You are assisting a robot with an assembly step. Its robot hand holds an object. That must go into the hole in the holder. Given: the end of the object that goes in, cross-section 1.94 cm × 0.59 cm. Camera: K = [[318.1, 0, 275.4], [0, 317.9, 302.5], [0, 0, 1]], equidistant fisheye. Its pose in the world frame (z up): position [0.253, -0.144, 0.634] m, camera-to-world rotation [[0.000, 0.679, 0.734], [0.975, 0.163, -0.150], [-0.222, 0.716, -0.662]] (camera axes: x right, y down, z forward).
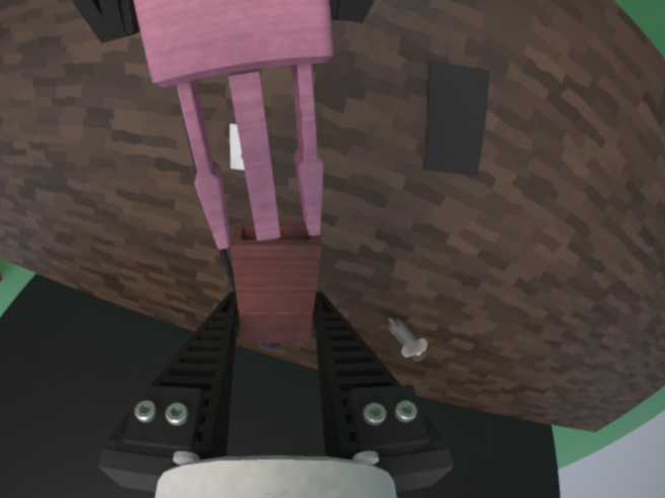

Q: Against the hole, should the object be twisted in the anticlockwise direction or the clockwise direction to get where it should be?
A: clockwise

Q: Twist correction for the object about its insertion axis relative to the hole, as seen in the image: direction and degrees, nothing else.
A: clockwise 5.7°
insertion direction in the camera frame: [0.00, 0.68, 0.74]

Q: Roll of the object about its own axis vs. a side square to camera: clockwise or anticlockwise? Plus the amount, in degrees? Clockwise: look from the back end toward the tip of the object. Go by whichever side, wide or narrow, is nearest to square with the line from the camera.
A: clockwise, 0.2°
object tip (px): (267, 231)

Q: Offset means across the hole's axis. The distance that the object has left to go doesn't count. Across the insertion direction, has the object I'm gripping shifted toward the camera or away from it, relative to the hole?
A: It has shifted toward the camera.

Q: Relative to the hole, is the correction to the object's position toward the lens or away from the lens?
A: Away from the lens
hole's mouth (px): (275, 232)

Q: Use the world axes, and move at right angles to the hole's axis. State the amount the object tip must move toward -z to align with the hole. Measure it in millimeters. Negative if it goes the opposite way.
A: 31.9
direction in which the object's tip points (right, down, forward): [0.11, 0.67, 0.73]

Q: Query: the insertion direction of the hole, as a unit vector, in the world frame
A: [1.00, 0.00, 0.00]

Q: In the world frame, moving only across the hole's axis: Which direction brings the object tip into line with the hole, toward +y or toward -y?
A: -y

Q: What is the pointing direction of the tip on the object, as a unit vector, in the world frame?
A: [0.99, 0.10, -0.03]
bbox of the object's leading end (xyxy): [217, 216, 320, 249]

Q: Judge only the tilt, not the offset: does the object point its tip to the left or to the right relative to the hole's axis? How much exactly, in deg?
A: right, 6.1°
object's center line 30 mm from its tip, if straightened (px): (264, 51)
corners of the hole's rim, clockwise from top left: (242, 226), (309, 226), (311, 240), (240, 240)
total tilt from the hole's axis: 6.1°
